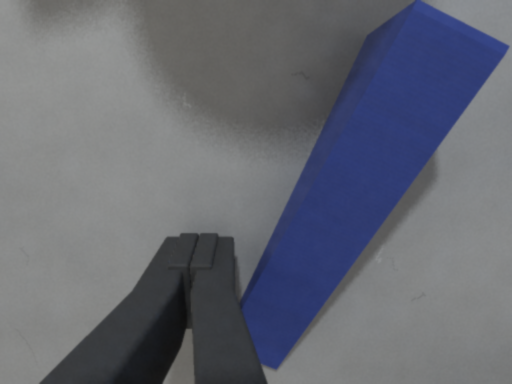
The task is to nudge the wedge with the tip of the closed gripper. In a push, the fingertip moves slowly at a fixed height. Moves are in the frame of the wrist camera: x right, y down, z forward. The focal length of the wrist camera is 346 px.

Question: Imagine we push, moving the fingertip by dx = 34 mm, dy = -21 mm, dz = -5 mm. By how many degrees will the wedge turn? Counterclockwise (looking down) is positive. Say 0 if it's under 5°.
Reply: 21
